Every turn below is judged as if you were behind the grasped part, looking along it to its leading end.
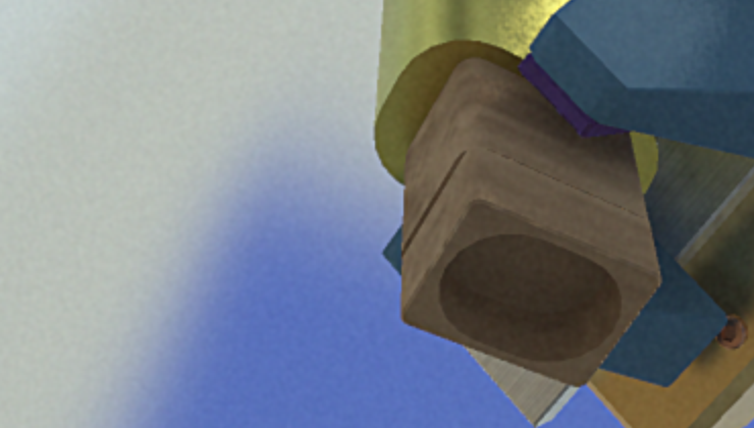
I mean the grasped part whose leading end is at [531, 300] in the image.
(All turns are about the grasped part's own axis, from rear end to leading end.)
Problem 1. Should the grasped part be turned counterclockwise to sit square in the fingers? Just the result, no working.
Yes
